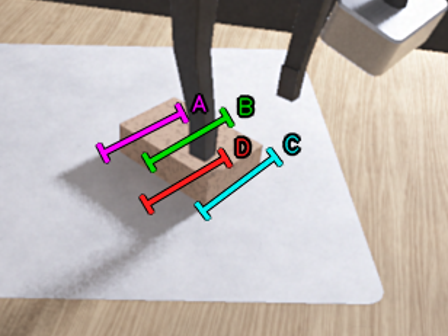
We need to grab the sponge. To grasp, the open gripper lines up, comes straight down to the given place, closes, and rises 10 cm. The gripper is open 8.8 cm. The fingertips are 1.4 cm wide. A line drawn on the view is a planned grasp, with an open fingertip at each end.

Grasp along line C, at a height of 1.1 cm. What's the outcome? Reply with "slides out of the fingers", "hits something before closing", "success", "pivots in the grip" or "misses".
slides out of the fingers
